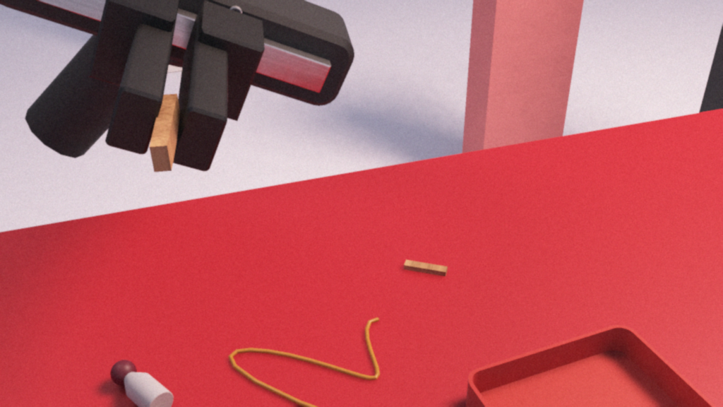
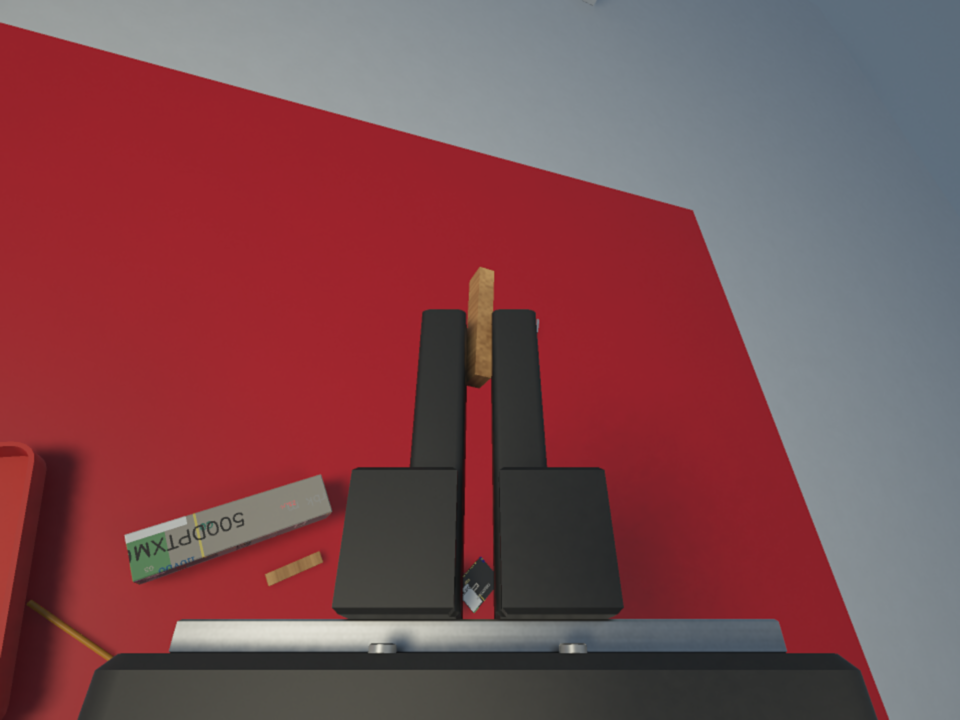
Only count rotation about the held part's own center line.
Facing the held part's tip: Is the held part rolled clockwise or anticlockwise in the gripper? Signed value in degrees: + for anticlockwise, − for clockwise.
24
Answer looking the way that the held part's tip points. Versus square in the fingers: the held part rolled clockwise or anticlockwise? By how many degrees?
Clockwise, 24°
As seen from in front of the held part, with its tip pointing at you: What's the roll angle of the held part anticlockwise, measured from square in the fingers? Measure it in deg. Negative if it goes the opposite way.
24
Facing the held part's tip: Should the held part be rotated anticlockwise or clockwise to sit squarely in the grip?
Clockwise
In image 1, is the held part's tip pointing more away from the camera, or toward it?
Toward
